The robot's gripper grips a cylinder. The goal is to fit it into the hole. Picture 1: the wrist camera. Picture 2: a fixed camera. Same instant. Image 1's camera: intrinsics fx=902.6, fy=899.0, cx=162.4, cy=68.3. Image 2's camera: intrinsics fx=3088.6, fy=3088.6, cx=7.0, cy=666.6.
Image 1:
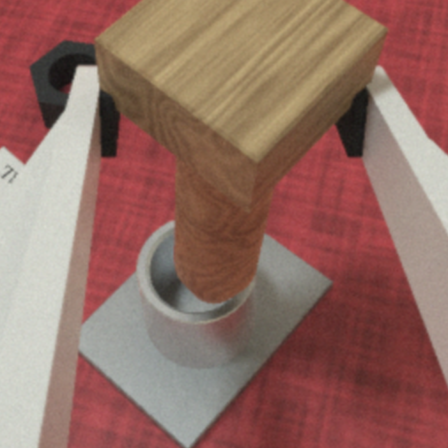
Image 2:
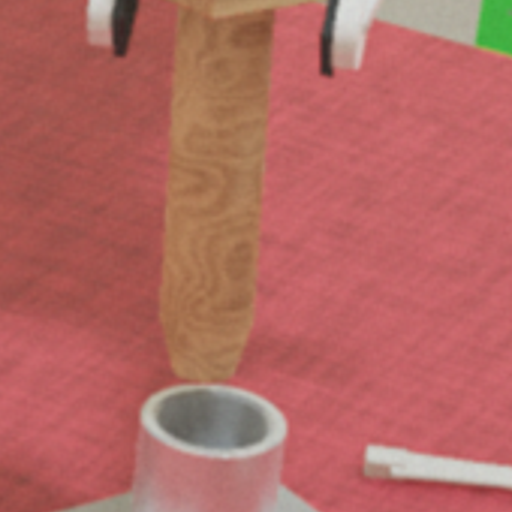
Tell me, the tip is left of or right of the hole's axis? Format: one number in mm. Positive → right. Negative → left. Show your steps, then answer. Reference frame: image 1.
Tip at x=213, y=278, hole at x=196, y=266
Gap along the axis ≈ 6.6 mm
Pushed straight in, it lands at x=214, y=291
Its miss has a component of 16.2 px right
Scale that way ≈ 4.28 px/mm
Offset = 16.2 / 4.28 = 3.8 mm
=> 3.8
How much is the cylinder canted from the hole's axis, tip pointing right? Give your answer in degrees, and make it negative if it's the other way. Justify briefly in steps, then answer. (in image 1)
Tip at x=213, y=278
50 mm back along its center line: x=226, y=171
If it were straight, that would be at x=206, y=150
The difference has a component of 17.4 px right
At about 5.49 px/mm, that's 17.4 / 5.49 = 3.2 mm
Its upper end leans asin(3.2 / 50) = 4° that way, so its tip points left
=> -4
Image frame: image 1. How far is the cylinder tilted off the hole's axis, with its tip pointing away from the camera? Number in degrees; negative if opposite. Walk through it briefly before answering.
If it were straight, the cylinder would be seen about 27° from end-on
It's seen about 22° from end-on
Its upper end leans 27 - 22 = 5° closer to the camera, so its tip points farther from the camera
=> 5
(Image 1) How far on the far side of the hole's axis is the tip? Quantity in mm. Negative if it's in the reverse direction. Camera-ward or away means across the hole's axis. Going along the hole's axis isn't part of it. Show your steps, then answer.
Image 1: tip at x=213, y=278, hole at x=196, y=266
Image 2: tip at x=203, y=370, hole at x=214, y=418
Let g be the gap along the axis, d the offset away from image 1's camera, and s the offset to the right in image 1
s ≈ 3.8 mm
In image 1 it looks -2.8 mm out along the axis: 0.47 g + 0.88 d - 0.02 s = -2.8
In image 2 it looks 9.1 mm out along the axis: 0.88 g - 0.48 d + 0.04 s = 9.1
Solving: g = 6.6 mm, d = -6.6 mm
=> -6.6
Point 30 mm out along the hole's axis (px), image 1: x=190, y=198
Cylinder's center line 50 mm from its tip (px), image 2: x=219, y=123
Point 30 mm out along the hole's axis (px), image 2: x=231, y=280
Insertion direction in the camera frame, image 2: [-0.07, 0.83, 0.55]
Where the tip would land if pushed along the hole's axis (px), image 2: x=199, y=400
